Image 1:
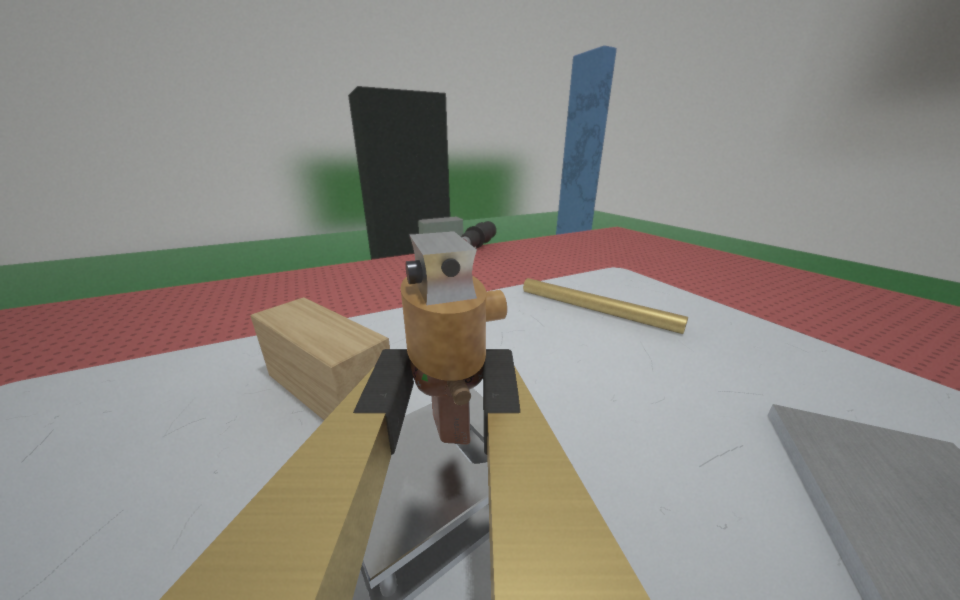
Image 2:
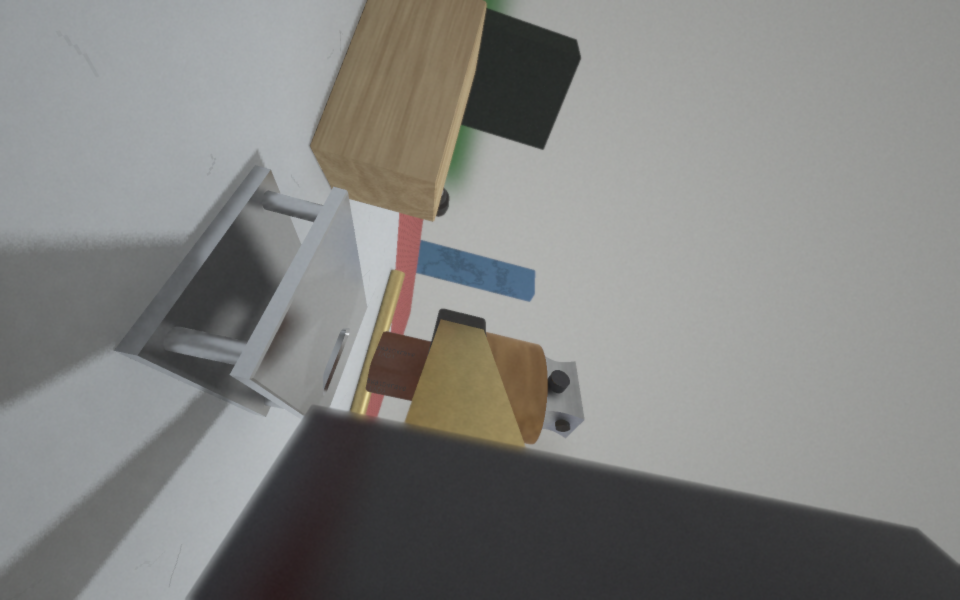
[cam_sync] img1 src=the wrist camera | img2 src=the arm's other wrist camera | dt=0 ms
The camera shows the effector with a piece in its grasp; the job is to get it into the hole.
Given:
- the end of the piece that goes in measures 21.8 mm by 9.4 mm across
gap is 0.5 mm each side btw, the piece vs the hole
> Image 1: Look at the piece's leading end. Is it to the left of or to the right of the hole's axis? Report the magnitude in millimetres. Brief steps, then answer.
Tip at (449, 425), hole at (473, 442)
Gap along the axis ≈ 14.3 mm
Pushed straight in, it lands at (450, 454)
Its miss has a component of 23.0 px left
Scale that way ≈ 2.63 px/mm
Offset = 23.0 / 2.63 = 8.7 mm
=> Left, 8.7 mm
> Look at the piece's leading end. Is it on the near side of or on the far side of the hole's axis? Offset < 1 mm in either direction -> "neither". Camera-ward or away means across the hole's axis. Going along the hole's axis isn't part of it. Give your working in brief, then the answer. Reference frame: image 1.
Image 1: tip at (449, 425), hole at (473, 442)
Image 2: tip at (376, 355), hole at (335, 356)
Let g be the gap along the axis, d the offset away from image 1's camera, and s the offset to the right in image 1
s ≈ -8.8 mm
In image 1 it looks 5.8 mm out along the axis: 0.68 g + 0.74 d + 0.03 s = 5.8
In image 2 it looks 11.6 mm out along the axis: 0.97 g + 0.18 d + 0.16 s = 11.6
Solving: g = 14.3 mm, d = -5.0 mm
=> Near side
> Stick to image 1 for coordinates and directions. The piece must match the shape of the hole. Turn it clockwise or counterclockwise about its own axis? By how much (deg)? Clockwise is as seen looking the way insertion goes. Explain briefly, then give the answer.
Across its tip, its midline runs from (436, 428) to (461, 422)
Matched to the hole, that would run from (438, 430) to (459, 419)
So it's rolled about 17° clockwise
=> Counterclockwise, 17°
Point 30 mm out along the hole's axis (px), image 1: (472, 379)
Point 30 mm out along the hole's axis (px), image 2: (422, 376)
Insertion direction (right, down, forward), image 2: [-0.96, -0.24, -0.11]
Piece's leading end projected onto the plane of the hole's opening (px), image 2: (331, 344)
